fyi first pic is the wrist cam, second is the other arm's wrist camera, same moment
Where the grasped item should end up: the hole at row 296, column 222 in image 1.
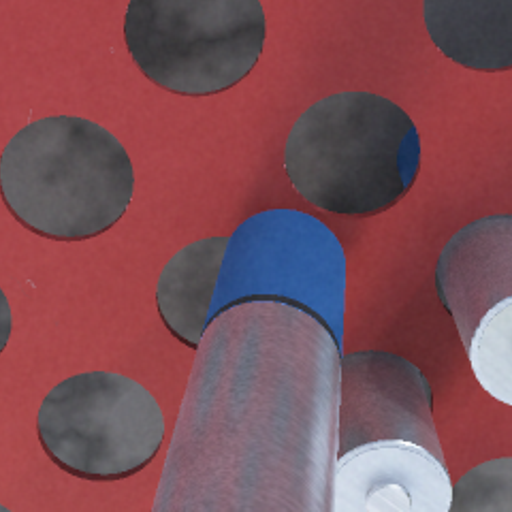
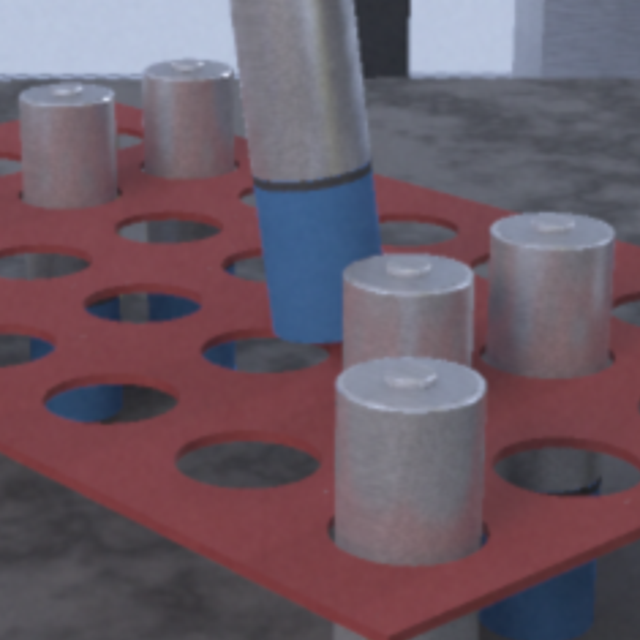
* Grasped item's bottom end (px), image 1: (284,263)
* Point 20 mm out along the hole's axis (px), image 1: (220,375)
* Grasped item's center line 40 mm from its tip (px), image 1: (255,439)
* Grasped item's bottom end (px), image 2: (331,325)
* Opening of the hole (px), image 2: (265,349)
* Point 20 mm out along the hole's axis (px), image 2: (265,226)
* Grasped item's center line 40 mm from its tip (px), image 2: (300,75)
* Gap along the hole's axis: 2 mm
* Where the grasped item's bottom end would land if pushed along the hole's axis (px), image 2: (331,337)
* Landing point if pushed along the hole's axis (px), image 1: (284,256)

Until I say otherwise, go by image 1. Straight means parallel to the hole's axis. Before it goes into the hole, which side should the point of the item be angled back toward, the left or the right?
It should be angled back toward the left.

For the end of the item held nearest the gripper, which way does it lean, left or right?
left

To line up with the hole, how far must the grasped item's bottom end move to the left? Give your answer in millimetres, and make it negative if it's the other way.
10

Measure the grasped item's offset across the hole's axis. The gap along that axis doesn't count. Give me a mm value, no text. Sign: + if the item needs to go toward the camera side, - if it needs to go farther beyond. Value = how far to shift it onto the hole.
-6

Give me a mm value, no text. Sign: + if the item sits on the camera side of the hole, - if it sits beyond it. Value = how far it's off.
6

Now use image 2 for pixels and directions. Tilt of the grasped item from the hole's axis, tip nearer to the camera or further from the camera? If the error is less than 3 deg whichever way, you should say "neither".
neither
